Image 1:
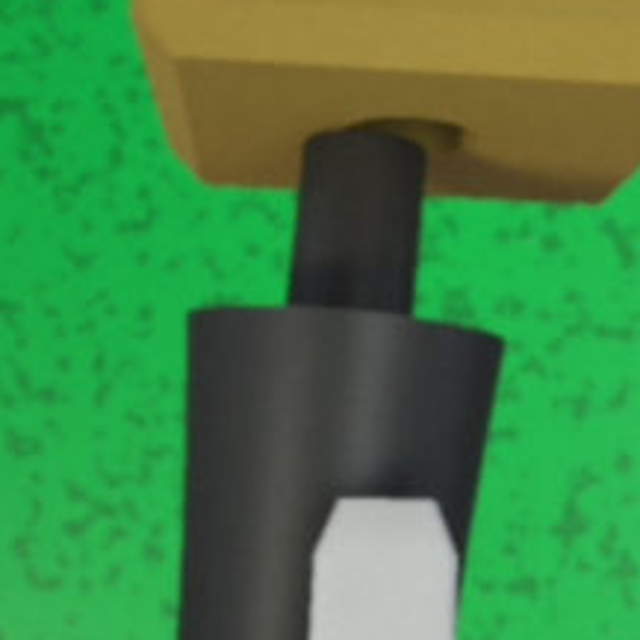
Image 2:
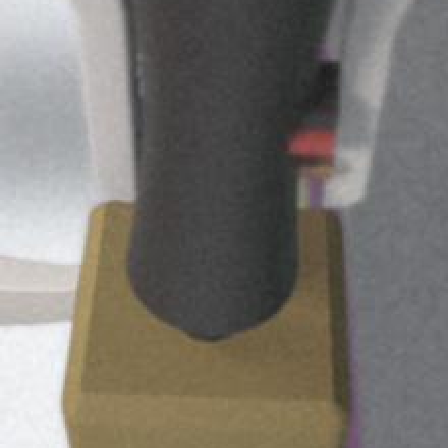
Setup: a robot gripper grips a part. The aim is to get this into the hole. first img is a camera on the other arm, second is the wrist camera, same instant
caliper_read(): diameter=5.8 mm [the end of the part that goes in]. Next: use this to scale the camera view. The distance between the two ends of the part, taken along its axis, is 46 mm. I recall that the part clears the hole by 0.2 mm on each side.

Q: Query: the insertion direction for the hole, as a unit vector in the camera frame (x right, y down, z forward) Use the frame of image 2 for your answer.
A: [-0.04, 0.64, 0.77]
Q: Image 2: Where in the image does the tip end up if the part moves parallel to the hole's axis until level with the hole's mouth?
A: [208, 317]
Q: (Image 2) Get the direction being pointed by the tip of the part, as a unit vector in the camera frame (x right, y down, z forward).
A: [-0.07, 0.60, 0.80]
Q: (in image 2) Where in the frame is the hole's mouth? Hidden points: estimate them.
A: [200, 299]
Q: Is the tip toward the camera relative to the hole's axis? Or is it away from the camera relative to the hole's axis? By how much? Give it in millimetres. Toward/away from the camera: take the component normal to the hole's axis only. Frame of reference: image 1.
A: 1 mm away
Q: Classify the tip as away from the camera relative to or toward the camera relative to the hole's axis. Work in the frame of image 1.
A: Away
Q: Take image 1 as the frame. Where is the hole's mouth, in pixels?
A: [408, 136]
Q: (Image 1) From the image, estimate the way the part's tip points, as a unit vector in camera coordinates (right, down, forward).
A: [0.07, -0.95, 0.30]
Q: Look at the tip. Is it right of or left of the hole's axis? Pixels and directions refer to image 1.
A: Left
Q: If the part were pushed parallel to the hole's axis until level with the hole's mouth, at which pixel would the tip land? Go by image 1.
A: [366, 138]
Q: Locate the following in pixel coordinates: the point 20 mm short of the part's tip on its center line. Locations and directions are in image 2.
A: [219, 172]
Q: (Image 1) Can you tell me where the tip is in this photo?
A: [366, 145]
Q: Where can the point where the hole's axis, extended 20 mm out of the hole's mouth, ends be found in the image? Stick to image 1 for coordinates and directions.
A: [389, 595]
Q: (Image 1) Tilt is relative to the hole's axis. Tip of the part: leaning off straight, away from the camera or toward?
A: Toward
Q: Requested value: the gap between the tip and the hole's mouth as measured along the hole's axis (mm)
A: 0
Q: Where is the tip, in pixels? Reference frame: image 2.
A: [208, 315]
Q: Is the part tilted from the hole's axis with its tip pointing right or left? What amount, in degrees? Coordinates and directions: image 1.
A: 3° right
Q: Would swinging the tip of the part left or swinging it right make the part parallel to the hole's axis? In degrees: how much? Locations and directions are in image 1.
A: 3° left
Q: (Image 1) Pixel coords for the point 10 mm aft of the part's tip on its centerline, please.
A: [344, 362]
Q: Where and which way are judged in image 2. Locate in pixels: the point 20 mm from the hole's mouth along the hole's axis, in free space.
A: [201, 146]
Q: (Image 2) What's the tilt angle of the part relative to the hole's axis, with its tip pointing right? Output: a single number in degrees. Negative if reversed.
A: -2
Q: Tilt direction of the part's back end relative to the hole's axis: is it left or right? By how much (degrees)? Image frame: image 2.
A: 2° right
